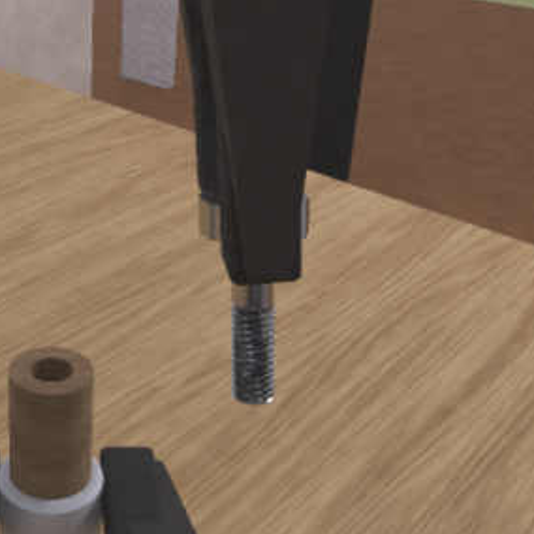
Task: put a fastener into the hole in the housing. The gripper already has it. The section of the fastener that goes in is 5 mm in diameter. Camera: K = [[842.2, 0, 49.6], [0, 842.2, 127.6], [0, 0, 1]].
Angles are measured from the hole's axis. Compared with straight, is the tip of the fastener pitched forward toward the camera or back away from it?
The tip is pitched forward toward the camera.
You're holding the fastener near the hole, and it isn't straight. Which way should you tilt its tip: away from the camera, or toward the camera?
away
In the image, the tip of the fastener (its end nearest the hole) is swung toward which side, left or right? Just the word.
right
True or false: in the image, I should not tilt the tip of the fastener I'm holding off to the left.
False
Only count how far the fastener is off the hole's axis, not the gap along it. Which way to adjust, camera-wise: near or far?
Far.
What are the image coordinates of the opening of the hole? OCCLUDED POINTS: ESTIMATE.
x=51, y=369
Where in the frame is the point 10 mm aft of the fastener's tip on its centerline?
x=252, y=313
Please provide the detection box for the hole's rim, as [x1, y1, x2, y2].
[29, 357, 73, 382]
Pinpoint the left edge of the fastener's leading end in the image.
x=231, y=395
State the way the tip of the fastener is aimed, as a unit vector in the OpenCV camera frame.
[0.04, 0.99, 0.16]
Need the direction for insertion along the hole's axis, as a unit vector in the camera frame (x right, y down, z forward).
[-0.01, 0.96, 0.28]
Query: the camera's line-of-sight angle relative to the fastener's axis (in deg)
63 degrees
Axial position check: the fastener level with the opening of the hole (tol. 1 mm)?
yes
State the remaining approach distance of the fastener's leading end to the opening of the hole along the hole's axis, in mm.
0 mm
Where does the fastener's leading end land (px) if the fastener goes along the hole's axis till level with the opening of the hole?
x=252, y=399
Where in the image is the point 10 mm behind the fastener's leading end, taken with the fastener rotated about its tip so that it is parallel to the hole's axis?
x=259, y=318
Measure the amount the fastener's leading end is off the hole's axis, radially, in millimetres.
24 mm
